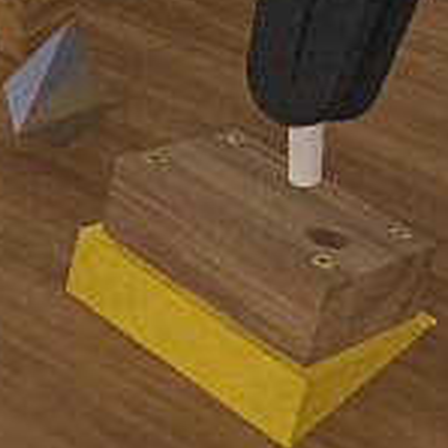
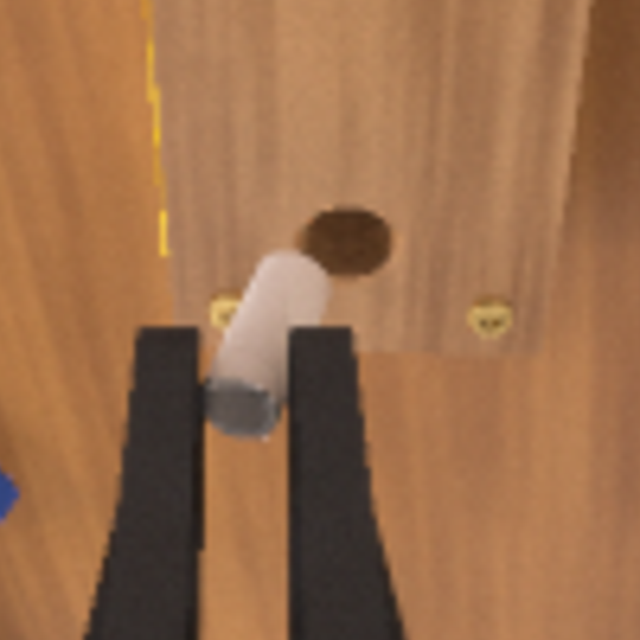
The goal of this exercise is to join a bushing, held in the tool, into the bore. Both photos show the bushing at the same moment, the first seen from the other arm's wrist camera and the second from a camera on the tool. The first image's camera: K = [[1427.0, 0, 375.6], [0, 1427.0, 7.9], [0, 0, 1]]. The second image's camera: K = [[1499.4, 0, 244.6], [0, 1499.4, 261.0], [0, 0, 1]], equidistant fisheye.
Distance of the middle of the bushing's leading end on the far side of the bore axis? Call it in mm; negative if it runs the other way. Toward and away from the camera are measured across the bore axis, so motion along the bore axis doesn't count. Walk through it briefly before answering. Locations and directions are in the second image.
The second image: leading end at (293, 283), bore at (347, 248)
The first image: leading end at (304, 177), bore at (328, 236)
Let g be the gap along the axis, d the offset away from the second image's camera, and s the offset to the right in the second image
s ≈ -4.5 mm
In the second image it looks 2.9 mm out along the axis: 0.65 g + 0.76 d + 0.02 s = 2.9
In the first image it looks 9.6 mm out along the axis: 0.9 g - 0.25 d + 0.36 s = 9.6
Solving: g = 11.0 mm, d = -5.4 mm
Answer: -5.4

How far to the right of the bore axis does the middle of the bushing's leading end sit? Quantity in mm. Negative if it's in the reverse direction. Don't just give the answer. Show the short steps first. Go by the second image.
Leading end at (293, 283), bore at (347, 248)
Gap along the axis ≈ 11.0 mm
Pushed straight in, it lands at (297, 198)
Its miss has a component of 51.0 px left
Scale that way ≈ 11.36 px/mm
Offset = 51.0 / 11.36 = 4.5 mm
Answer: -4.5

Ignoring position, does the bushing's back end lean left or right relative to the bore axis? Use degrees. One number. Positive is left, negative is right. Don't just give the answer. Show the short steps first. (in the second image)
Leading end at (293, 283)
10 mm back along its center line: (257, 363)
If it were straight, that would be at (288, 370)
The difference has a component of 30.8 px left
At about 13.07 px/mm, that's 30.8 / 13.07 = 2.4 mm
Its back end leans asin(2.4 / 10) = 14° that way, so its leading end points right
Answer: 14

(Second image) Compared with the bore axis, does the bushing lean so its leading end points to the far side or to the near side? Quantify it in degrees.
far side, 2°
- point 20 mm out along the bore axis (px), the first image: (352, 142)
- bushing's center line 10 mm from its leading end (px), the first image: (306, 132)
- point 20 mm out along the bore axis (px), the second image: (344, 412)
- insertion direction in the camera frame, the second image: [0.06, -0.66, 0.75]
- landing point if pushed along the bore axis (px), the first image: (292, 228)

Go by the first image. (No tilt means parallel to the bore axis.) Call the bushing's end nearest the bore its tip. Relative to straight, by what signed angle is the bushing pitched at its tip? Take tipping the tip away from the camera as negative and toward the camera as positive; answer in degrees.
-10°

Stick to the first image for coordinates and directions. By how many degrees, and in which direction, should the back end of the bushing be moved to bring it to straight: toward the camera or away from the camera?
10°, away from the camera
